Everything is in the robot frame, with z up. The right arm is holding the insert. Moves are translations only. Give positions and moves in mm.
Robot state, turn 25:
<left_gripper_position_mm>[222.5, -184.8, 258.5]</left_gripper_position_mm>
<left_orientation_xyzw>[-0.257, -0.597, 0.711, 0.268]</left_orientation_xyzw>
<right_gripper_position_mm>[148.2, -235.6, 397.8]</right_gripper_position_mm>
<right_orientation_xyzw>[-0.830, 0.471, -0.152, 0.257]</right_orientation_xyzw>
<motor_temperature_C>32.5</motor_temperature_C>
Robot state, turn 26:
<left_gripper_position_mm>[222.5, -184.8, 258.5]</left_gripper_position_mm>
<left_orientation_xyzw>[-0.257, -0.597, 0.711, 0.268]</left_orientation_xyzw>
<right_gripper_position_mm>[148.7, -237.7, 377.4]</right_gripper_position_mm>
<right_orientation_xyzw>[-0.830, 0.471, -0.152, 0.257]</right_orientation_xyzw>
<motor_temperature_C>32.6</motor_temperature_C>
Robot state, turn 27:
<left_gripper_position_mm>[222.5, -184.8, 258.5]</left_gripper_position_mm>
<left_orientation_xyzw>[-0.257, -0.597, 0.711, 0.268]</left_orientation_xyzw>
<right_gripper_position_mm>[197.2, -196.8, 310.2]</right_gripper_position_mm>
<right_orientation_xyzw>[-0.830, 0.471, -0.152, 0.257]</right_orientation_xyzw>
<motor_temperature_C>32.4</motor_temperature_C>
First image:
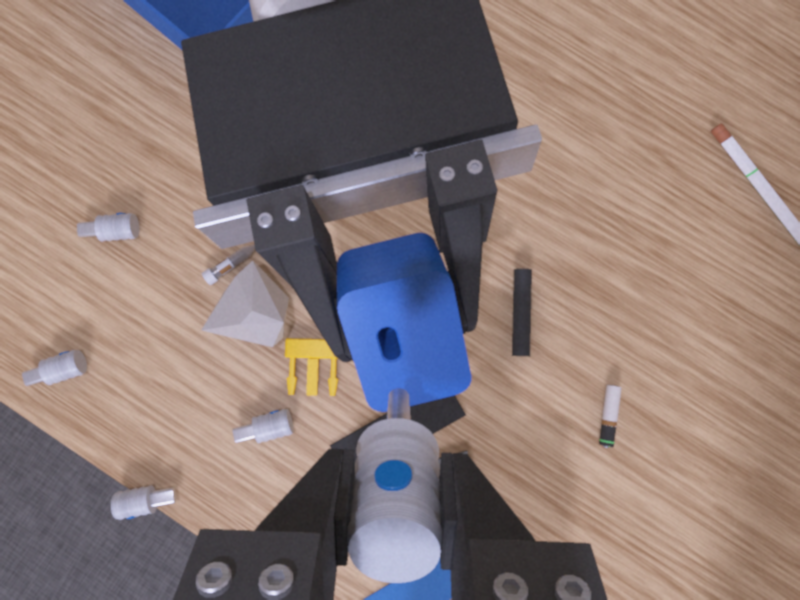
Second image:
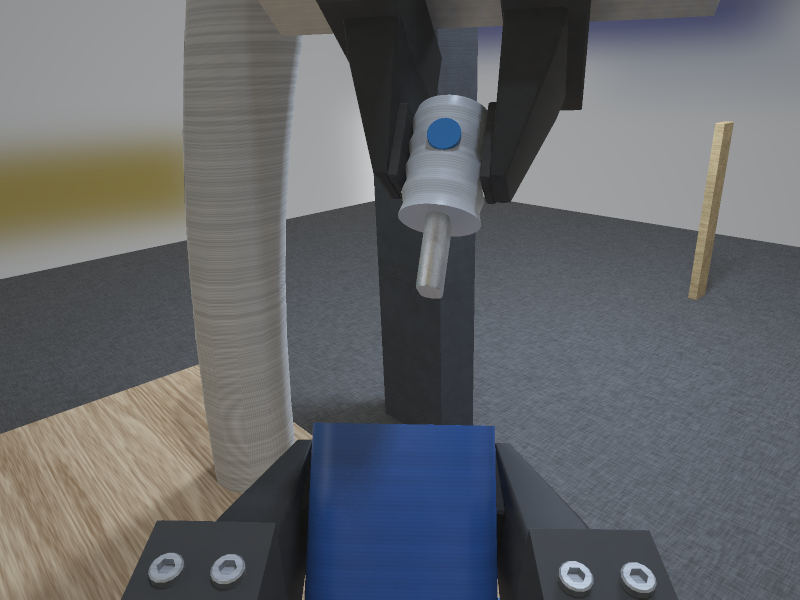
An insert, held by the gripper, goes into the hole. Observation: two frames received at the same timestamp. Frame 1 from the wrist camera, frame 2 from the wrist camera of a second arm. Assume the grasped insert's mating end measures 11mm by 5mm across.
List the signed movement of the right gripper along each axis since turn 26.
[48.5, 40.9, -67.2]
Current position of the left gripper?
[222.5, -184.8, 258.5]
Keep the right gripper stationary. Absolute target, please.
[197.2, -196.8, 310.2]
